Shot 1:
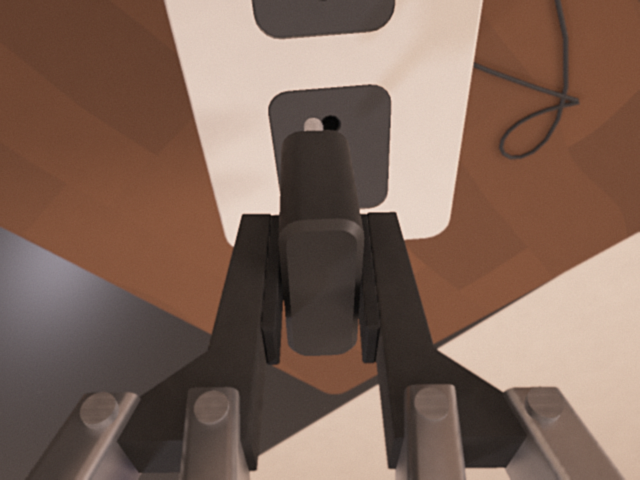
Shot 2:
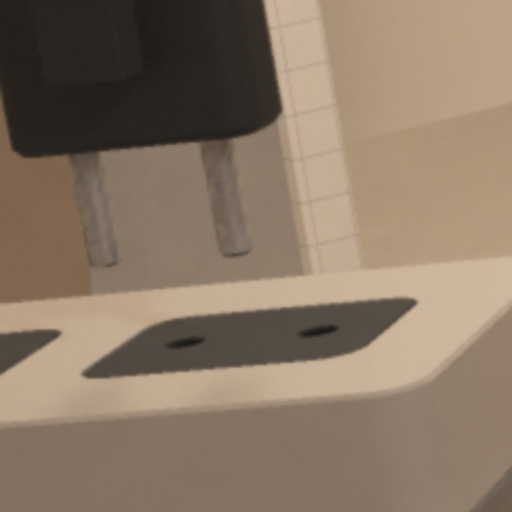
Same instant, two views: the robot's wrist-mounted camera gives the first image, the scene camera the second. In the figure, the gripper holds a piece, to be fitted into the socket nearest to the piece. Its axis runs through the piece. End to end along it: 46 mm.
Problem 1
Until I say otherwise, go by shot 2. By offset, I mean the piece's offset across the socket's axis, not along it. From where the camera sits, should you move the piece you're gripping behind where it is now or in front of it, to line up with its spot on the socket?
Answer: Behind
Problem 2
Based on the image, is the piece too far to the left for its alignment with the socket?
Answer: Yes
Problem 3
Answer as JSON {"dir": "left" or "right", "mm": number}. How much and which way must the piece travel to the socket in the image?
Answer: {"dir": "right", "mm": 8.6}
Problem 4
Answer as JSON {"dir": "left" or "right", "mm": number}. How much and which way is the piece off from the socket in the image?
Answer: {"dir": "left", "mm": 8.6}
